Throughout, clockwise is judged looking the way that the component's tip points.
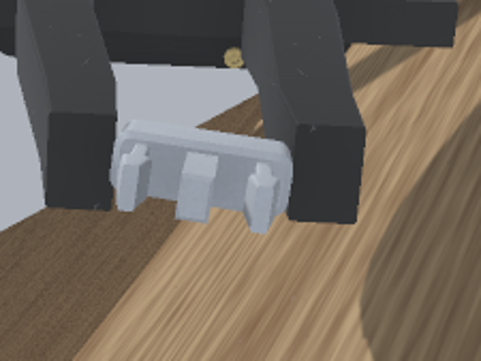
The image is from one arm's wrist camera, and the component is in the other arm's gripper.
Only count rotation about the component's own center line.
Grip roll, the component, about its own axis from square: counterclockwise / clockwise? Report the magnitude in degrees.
5.2° counterclockwise
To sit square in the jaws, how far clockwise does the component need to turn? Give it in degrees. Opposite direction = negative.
5.2
